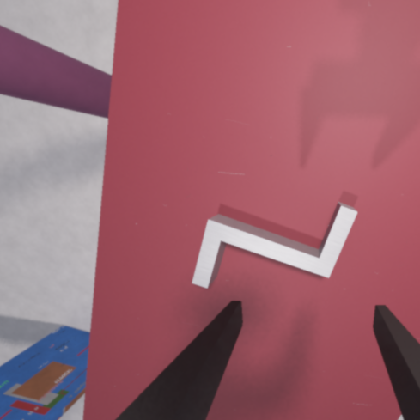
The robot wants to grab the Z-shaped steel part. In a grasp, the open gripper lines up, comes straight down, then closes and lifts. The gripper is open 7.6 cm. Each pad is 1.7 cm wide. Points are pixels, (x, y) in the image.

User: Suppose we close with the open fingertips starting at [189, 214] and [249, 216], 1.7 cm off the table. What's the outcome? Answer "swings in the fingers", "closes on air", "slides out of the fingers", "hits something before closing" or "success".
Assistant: slides out of the fingers
